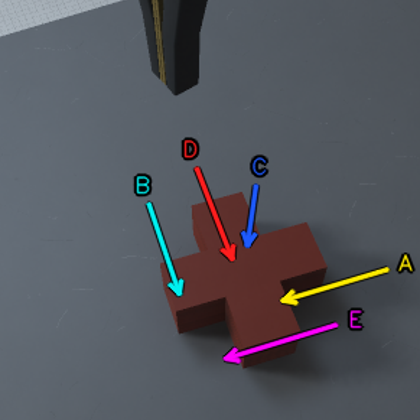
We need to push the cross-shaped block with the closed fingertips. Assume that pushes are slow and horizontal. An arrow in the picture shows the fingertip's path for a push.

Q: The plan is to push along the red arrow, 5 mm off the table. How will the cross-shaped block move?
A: It slides along with almost no turn.
